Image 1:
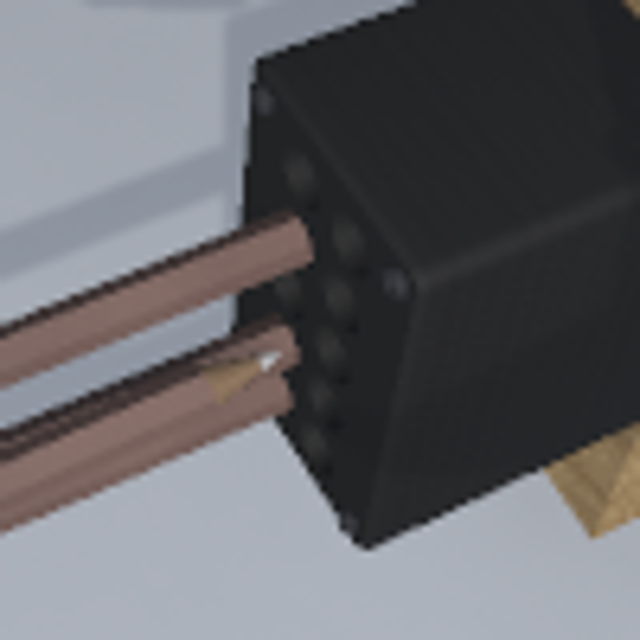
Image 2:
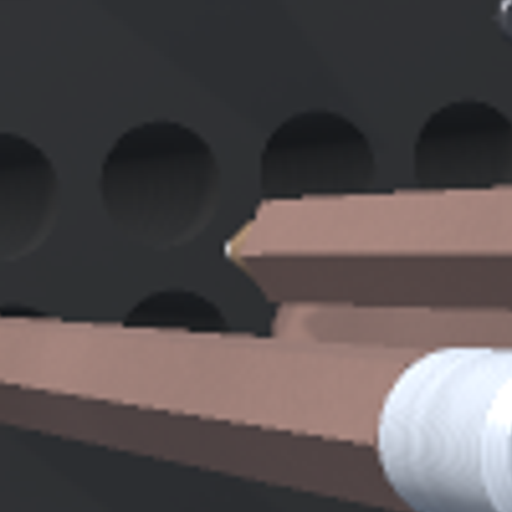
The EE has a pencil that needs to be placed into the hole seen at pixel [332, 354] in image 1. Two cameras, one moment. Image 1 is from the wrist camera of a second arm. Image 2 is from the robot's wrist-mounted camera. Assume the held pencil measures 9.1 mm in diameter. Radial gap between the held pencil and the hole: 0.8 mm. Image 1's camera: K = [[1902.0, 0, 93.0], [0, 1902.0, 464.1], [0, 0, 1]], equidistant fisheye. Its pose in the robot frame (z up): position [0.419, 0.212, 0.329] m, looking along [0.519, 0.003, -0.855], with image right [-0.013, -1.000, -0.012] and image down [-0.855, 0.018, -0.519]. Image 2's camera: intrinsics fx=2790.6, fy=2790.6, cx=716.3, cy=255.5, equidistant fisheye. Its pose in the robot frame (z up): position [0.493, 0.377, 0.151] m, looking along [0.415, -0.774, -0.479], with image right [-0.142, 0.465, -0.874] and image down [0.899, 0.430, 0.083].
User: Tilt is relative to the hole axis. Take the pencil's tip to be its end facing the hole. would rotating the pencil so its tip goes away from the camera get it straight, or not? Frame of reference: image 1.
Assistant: yes

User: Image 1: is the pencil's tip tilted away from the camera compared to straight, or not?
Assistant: no

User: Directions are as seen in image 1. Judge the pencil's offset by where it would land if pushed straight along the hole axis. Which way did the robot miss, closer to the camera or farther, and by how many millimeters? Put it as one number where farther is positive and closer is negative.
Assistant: +6 mm

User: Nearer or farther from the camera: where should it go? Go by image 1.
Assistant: nearer
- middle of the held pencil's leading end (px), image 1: (277, 354)
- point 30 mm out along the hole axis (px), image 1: (165, 426)
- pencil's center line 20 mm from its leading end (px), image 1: (167, 405)
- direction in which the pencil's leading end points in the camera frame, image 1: [0.90, -0.41, 0.17]
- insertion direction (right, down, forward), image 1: [0.90, -0.39, 0.22]
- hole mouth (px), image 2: (161, 184)
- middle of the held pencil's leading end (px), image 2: (229, 250)
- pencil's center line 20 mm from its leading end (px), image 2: (328, 249)
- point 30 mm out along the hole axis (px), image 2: (281, 174)
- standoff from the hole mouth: 7 mm
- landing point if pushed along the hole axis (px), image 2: (204, 250)
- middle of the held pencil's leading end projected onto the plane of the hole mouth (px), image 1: (312, 340)

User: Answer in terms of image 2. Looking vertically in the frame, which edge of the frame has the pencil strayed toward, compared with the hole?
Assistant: The bottom edge

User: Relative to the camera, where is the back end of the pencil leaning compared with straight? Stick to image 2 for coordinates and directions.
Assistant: Away from the camera

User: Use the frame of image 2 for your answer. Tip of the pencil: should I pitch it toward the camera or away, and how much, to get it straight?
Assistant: Away, 3.3°
